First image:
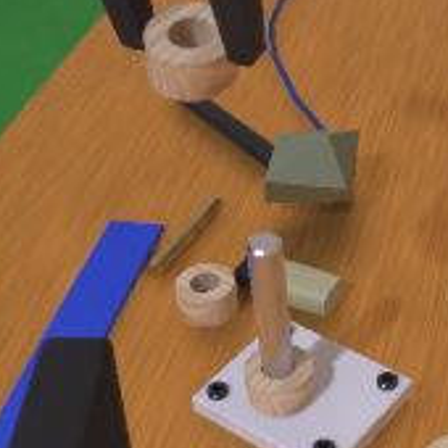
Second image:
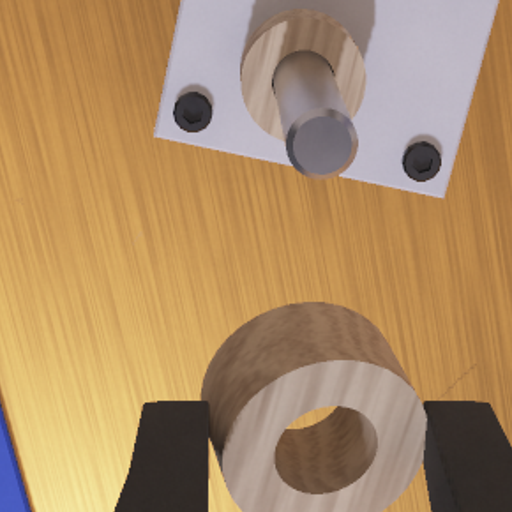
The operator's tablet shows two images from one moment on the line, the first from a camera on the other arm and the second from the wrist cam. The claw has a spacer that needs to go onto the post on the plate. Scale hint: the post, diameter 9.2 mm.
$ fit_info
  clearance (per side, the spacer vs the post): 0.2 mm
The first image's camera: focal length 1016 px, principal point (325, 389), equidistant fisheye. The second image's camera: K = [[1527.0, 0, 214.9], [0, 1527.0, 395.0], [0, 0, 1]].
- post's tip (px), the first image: (263, 241)
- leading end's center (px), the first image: (193, 70)
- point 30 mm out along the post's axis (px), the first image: (252, 140)
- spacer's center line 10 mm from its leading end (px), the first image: (191, 35)
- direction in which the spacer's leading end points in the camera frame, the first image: [-0.05, 0.47, 0.88]
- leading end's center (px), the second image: (297, 387)
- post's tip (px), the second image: (322, 145)
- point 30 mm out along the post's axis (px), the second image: (340, 205)
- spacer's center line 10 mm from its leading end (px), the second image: (324, 445)
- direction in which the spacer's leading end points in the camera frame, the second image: [-0.19, -0.54, 0.82]
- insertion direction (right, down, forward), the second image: [0.00, -0.37, 0.93]
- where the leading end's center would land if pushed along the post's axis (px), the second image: (276, 234)
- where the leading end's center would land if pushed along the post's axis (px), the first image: (221, 264)
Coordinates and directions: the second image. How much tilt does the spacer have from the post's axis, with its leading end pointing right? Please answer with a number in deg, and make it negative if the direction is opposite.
-11.2
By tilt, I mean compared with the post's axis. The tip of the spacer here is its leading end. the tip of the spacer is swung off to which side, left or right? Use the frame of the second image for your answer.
left
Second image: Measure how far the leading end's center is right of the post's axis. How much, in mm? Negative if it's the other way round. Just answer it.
-6
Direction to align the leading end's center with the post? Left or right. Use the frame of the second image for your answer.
right
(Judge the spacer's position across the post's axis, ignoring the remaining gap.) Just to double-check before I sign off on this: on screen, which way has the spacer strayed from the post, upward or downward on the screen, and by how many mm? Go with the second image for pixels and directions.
Downward, 12 mm
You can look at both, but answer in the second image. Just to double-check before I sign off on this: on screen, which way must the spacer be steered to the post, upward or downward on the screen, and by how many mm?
Upward, 12 mm
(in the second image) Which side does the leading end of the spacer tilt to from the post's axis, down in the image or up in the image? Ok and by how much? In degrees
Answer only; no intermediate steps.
11.2° up
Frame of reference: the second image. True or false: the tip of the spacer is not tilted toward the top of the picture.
False
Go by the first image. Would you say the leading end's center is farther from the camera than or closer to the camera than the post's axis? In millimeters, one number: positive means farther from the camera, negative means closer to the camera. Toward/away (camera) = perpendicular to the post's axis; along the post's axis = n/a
-7
